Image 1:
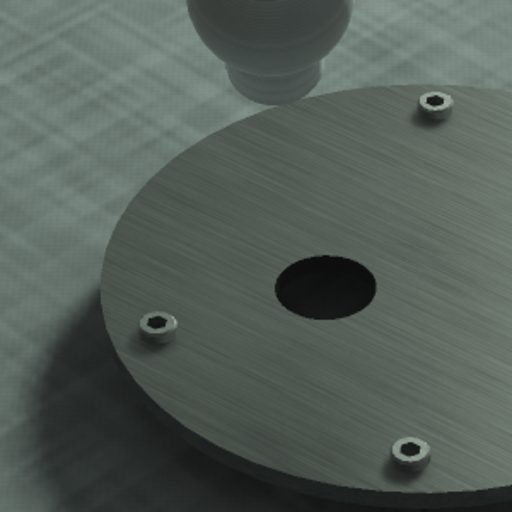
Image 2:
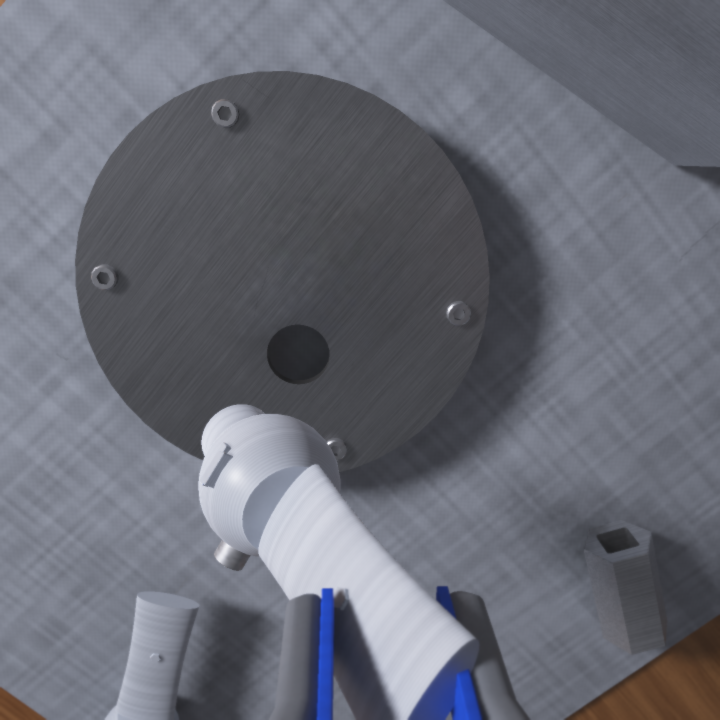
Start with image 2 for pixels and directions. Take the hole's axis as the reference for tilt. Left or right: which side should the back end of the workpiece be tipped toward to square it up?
Left
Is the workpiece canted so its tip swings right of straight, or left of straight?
Left
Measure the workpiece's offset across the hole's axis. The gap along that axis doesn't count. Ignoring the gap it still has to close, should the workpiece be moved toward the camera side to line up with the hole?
Yes
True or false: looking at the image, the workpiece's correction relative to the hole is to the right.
True
